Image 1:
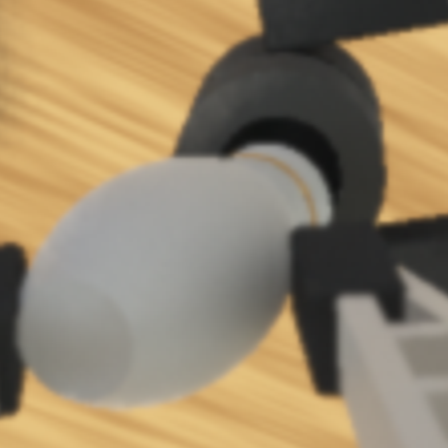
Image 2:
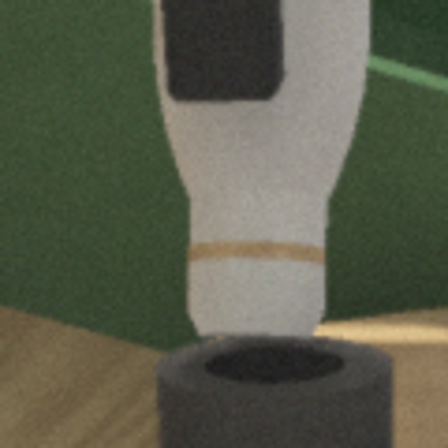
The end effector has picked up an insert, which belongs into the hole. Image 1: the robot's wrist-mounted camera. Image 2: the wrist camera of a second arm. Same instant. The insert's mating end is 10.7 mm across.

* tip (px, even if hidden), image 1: (278, 200)
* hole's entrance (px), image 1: (278, 178)
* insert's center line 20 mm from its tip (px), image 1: (190, 260)
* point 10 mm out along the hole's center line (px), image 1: (273, 206)
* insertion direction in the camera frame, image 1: [0.09, -0.28, 0.96]
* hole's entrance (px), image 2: (274, 364)
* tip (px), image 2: (255, 337)
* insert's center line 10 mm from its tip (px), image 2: (258, 210)
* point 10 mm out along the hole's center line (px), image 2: (271, 239)
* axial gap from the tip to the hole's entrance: 2 mm
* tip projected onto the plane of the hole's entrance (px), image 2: (256, 363)
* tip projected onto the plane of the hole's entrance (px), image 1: (279, 194)
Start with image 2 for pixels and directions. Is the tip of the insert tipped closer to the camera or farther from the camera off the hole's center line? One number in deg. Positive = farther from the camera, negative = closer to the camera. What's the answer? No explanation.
-17
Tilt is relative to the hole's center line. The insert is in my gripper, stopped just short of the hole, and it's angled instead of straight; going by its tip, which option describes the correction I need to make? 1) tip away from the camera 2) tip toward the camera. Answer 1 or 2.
1
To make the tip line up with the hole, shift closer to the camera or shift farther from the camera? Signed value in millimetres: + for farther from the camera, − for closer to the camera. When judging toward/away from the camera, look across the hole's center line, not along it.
0
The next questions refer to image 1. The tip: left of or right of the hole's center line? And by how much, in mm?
0 mm
